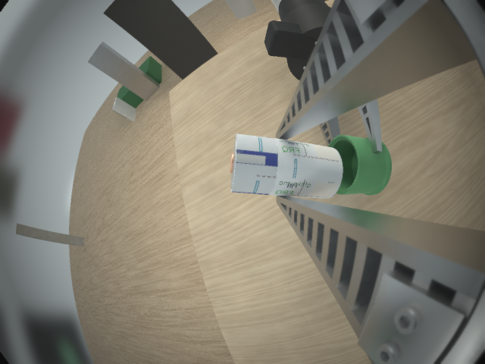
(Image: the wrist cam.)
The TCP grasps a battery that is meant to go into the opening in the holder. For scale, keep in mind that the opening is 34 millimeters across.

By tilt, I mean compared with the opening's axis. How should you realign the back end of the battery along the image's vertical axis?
Tilt it down
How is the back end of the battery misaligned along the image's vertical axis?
Tilted up
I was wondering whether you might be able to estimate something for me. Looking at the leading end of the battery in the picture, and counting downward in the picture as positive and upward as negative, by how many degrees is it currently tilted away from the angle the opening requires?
+5°
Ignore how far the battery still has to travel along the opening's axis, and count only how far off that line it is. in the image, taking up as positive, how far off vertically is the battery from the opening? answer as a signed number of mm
-5.7 mm
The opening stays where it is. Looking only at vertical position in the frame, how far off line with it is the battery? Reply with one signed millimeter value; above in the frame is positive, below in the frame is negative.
-5.7 mm
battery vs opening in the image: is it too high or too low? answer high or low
low
